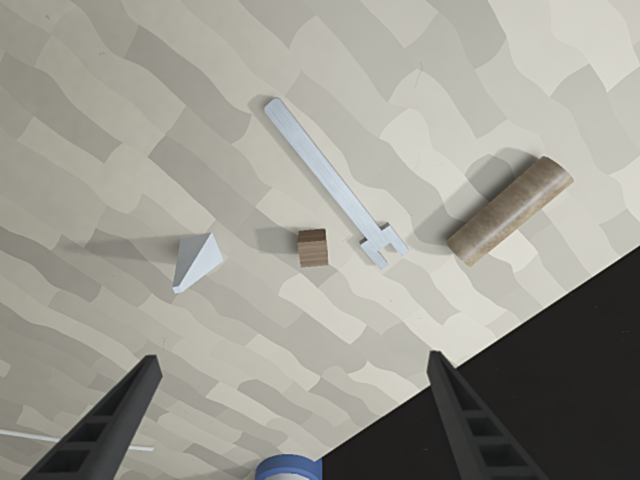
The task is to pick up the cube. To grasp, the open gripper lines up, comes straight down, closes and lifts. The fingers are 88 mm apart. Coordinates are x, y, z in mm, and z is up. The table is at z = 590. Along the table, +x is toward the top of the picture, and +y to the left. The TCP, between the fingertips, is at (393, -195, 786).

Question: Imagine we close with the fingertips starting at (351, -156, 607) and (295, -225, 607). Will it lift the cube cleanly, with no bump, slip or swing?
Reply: No
